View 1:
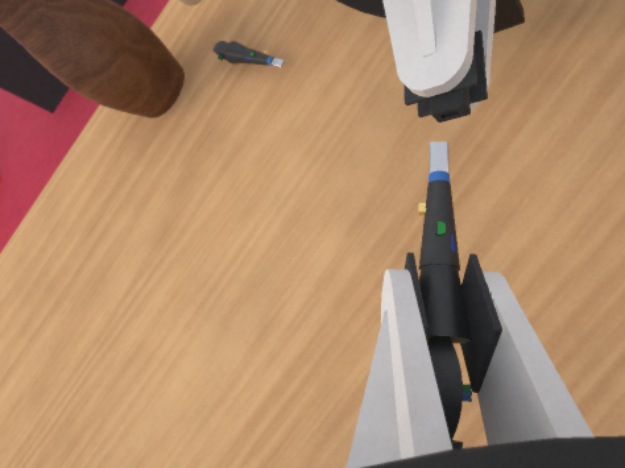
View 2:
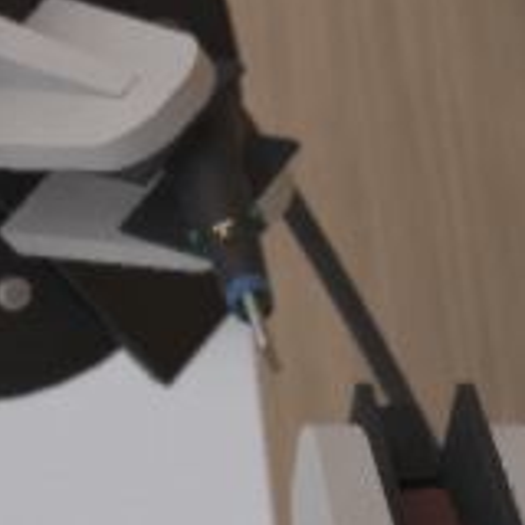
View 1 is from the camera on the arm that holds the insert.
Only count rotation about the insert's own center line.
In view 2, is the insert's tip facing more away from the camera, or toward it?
Toward
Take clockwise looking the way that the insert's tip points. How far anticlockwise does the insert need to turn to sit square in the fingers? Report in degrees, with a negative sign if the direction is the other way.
-11
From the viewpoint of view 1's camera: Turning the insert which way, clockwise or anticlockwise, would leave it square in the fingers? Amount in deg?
11 deg clockwise
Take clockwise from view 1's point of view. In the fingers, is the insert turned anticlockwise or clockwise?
Anticlockwise
